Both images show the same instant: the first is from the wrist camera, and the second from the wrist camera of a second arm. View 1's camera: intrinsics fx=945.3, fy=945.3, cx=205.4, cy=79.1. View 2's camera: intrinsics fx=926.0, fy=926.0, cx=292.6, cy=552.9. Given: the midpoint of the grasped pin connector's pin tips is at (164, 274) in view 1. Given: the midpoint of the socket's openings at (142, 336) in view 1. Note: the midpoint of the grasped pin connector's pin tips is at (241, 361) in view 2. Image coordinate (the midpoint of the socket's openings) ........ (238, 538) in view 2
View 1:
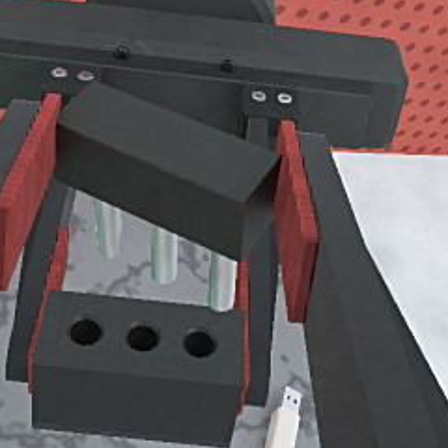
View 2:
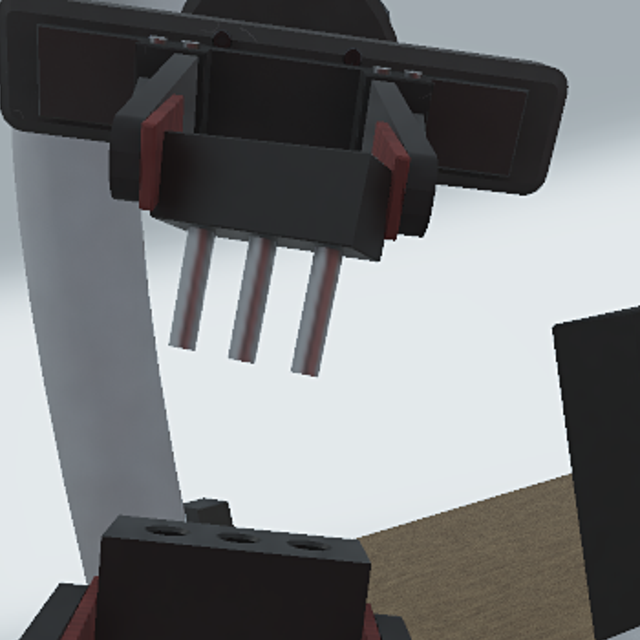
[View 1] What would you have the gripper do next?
Tilt the grasped pin connector's rear end 5 deg right, pivoting on its leading end. Twist it 27 deg counterclockwise, as seen from its rear end. Move the grasped pin connector 3 mm left and 7 mm away from the camera. Then push it straight in.
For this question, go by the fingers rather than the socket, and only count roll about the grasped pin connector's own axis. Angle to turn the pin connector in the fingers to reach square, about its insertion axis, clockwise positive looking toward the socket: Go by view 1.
-27°
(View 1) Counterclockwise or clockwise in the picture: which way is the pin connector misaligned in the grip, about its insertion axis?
clockwise
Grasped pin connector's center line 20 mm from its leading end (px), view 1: (163, 197)
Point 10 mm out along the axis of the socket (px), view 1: (146, 305)
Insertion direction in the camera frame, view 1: [-0.11, 0.78, 0.62]
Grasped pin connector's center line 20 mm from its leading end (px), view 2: (263, 240)
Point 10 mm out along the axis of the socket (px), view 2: (244, 479)
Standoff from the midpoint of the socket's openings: 29 mm
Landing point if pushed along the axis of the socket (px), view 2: (224, 528)
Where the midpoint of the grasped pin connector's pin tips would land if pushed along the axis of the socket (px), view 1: (152, 366)
